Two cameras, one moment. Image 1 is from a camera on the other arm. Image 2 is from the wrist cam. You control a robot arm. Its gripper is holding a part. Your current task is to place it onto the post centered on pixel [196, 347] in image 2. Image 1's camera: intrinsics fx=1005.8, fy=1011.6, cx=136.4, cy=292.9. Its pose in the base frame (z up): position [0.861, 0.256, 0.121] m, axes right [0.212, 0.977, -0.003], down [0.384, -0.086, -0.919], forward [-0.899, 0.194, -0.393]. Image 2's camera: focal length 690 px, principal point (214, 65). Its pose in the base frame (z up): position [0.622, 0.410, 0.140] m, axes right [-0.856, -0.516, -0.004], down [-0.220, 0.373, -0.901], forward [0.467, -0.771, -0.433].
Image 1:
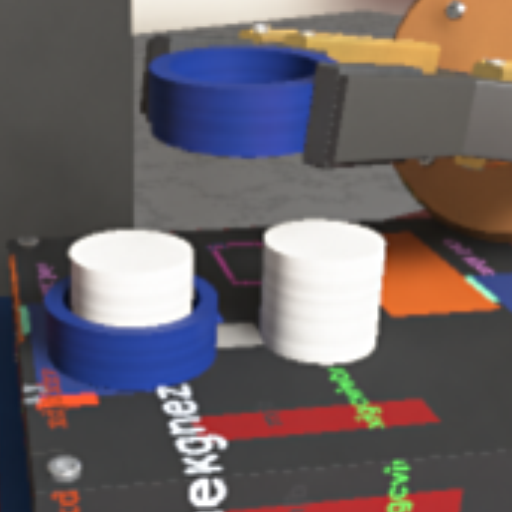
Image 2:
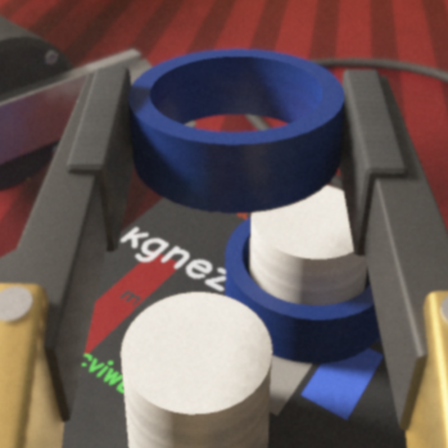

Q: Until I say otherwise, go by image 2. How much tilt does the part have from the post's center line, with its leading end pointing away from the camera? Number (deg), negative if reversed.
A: -2
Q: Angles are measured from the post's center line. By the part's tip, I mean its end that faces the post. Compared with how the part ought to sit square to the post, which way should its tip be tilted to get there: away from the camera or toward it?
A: Away from the camera
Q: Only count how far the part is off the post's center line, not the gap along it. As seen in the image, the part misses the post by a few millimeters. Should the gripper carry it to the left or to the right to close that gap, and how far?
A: To the left, 7.1 mm
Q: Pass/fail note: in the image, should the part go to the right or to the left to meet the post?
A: To the left
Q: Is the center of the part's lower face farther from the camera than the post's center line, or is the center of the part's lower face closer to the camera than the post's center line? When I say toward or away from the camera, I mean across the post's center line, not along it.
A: farther
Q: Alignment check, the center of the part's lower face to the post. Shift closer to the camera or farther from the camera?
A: closer
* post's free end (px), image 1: (324, 239)
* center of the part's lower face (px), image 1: (243, 129)
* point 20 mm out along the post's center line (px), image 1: (330, 149)
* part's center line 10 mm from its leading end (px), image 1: (244, 79)
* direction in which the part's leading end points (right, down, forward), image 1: [0.01, 0.90, 0.43]
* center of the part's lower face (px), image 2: (236, 153)
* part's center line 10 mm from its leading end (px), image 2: (235, 103)
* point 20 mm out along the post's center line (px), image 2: (194, 255)
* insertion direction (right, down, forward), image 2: [0.00, 0.90, 0.43]
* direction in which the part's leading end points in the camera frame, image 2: [0.02, 0.91, 0.40]
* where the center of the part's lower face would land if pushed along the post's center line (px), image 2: (235, 266)
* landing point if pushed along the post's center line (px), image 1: (238, 254)
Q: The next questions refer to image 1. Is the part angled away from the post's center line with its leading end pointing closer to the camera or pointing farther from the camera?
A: farther
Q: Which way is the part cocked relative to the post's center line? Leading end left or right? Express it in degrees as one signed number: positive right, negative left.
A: 0
